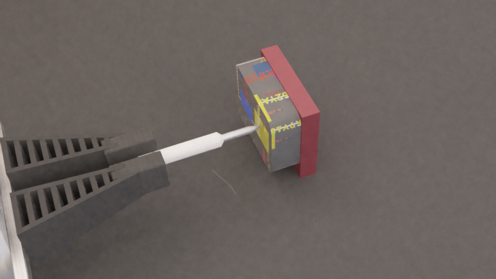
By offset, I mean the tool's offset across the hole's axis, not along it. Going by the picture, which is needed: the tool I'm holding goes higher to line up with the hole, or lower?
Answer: lower
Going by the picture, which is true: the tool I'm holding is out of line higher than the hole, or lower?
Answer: higher
